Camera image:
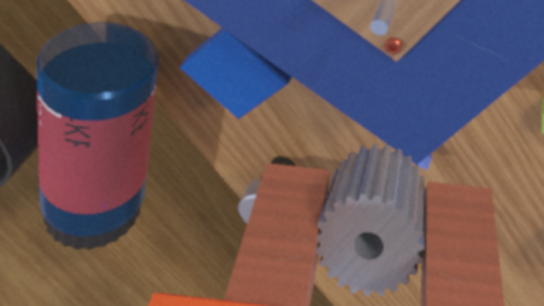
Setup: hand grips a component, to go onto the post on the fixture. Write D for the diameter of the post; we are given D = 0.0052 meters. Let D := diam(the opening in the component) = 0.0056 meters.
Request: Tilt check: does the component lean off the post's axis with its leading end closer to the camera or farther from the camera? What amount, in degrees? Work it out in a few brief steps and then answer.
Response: If it were straight, the component would be seen about 49° from end-on
It's seen about 30° from end-on
Its rear end leans 49 - 30 = 19° closer to the camera, so its leading end points farther from the camera
=> 19° farther

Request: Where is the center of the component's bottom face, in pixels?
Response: (379, 188)

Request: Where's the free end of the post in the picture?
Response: (378, 27)

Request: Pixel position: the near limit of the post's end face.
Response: (380, 20)

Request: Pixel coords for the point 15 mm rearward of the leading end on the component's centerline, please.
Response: (371, 229)

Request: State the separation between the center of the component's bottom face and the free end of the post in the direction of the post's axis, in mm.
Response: 56.2

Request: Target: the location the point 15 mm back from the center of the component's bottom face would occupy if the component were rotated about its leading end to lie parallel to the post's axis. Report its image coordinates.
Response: (363, 248)

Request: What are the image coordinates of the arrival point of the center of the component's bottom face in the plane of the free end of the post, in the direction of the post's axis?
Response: (418, 36)

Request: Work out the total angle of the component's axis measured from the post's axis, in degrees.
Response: 20
